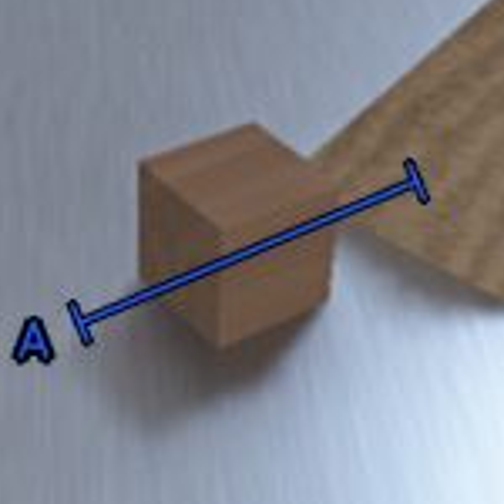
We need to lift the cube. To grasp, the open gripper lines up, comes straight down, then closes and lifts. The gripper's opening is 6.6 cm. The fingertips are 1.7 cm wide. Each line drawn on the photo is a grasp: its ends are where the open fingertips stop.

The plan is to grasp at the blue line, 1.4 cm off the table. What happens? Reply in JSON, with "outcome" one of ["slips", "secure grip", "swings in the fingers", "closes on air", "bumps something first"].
{"outcome": "secure grip"}
